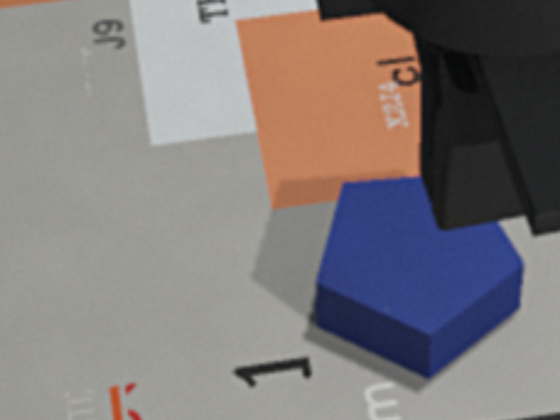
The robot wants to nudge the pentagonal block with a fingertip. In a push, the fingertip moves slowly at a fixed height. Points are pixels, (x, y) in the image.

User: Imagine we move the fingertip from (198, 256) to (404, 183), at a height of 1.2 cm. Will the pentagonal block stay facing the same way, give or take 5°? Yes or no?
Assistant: No
